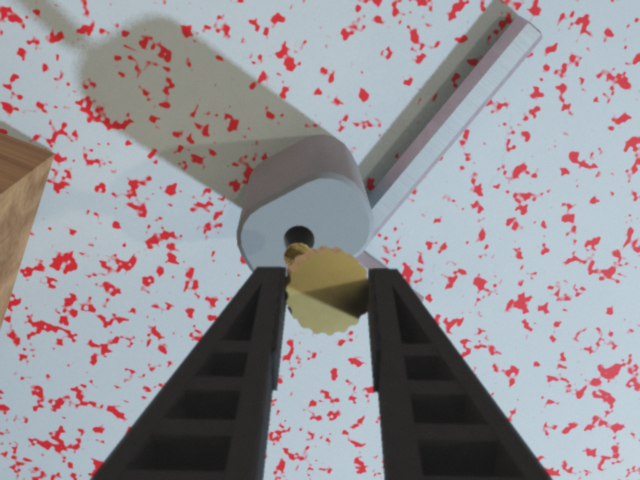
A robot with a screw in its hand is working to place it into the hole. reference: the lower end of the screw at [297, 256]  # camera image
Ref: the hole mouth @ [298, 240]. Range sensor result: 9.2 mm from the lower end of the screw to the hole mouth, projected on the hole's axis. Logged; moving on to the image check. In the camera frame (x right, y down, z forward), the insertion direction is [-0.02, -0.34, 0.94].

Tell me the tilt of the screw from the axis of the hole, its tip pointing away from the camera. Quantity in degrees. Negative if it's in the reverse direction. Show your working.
Tip at [297, 256]
20 mm back along its center line: [317, 279]
If it were straight, that would be at [297, 303]
The difference has a component of 22.4 px nearer to the camera
At about 6.19 px/mm, that's 22.4 / 6.19 = 3.6 mm
Its back end leans asin(3.6 / 20) = 10° that way, so its tip points further from the camera
Answer: +10
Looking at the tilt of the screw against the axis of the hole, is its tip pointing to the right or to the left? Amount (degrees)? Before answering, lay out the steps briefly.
Tip at [297, 256]
20 mm back along its center line: [317, 279]
If it were straight, that would be at [297, 303]
The difference has a component of 20.1 px to the right
At about 6.72 px/mm, that's 20.1 / 6.72 = 3.0 mm
Its back end leans asin(3.0 / 20) = 9° that way, so its tip points to the left
Answer: Left, 9°
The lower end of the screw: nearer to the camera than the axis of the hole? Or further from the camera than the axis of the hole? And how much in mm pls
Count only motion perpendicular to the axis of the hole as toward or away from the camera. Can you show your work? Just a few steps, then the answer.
Tip at [297, 256], hole at [298, 240]
Gap along the axis ≈ 9.2 mm
Pushed straight in, it lands at [297, 238]
Its miss has a component of 1.5 px nearer to the camera
Scale that way ≈ 5.09 px/mm
Offset = 1.5 / 5.09 = 0.3 mm
Answer: Nearer, 0.3 mm
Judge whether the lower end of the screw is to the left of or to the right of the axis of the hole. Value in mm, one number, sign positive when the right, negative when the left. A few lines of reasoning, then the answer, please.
Tip at [297, 256], hole at [298, 240]
Gap along the axis ≈ 9.2 mm
Pushed straight in, it lands at [297, 238]
Its miss has a component of 1.4 px to the left
Scale that way ≈ 5.4 px/mm
Offset = 1.4 / 5.4 = 0.3 mm
Answer: -0.3
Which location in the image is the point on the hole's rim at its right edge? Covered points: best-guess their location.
[314, 240]
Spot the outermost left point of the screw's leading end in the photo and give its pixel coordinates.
[283, 256]
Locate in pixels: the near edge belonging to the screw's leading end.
[297, 242]
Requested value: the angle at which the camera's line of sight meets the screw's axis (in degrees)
13°
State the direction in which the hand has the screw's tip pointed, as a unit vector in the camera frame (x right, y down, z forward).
[-0.17, -0.15, 0.97]
